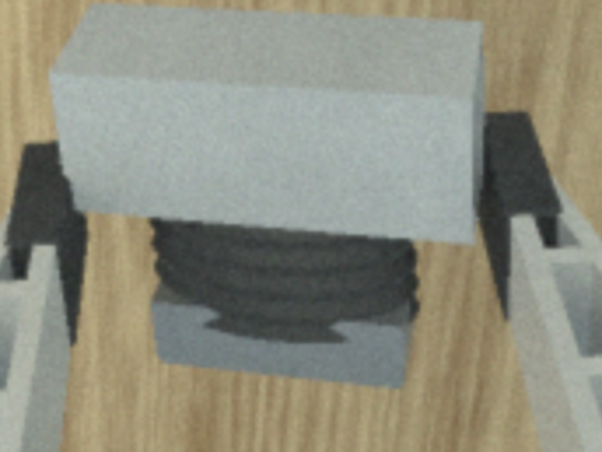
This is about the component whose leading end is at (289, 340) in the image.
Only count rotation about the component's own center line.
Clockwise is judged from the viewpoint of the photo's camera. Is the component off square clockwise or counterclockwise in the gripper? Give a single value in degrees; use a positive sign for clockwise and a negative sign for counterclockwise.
13
